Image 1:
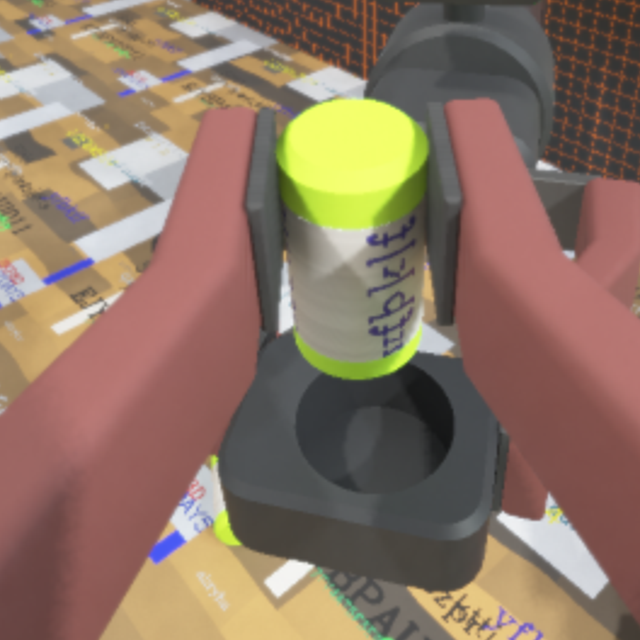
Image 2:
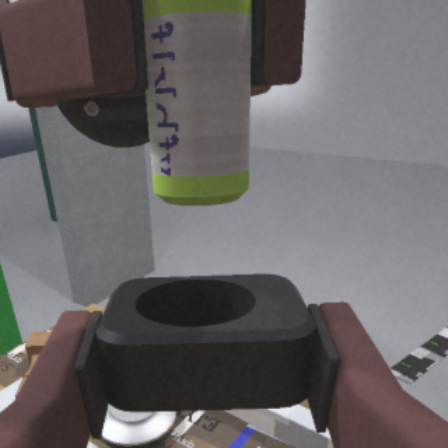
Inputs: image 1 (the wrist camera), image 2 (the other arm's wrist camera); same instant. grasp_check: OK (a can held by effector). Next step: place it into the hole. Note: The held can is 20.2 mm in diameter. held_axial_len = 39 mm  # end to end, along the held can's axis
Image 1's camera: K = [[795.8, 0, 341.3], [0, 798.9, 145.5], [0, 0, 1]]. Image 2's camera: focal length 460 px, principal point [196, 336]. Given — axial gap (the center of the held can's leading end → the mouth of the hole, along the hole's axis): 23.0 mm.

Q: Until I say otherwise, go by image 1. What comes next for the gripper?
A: It's lined up and straight, so slide it straight in.
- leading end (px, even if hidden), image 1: [358, 335]
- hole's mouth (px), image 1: [374, 419]
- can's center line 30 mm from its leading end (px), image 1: [353, 188]
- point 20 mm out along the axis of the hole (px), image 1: [373, 343]
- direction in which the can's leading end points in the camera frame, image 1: [0.04, 0.81, 0.59]
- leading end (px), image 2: [201, 198]
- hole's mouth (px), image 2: [195, 300]
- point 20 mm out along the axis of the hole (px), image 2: [191, 214]
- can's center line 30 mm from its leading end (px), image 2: [196, 31]
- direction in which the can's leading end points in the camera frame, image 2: [0.04, 0.89, 0.45]
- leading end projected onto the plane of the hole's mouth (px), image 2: [204, 297]
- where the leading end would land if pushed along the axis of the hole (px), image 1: [361, 423]
